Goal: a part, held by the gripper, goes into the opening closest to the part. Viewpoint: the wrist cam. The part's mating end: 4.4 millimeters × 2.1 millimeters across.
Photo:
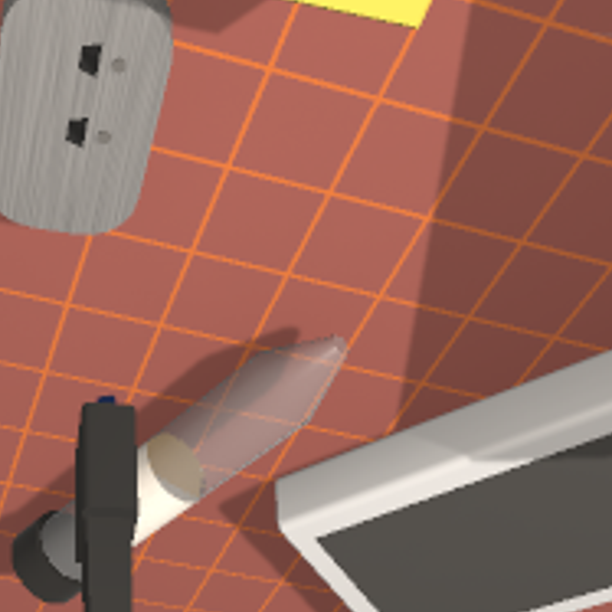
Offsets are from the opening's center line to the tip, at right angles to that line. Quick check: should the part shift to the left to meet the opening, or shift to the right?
It should shift to the left.
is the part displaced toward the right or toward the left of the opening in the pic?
toward the right
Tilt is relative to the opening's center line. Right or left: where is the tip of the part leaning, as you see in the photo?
left
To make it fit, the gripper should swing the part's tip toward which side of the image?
Right
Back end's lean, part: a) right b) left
a
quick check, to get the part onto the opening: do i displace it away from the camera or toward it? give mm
toward the camera, 1.3 mm
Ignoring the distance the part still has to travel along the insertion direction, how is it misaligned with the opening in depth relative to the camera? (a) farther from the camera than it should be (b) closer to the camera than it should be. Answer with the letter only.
a
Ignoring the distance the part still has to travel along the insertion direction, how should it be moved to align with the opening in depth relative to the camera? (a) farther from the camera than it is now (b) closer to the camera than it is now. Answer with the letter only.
b
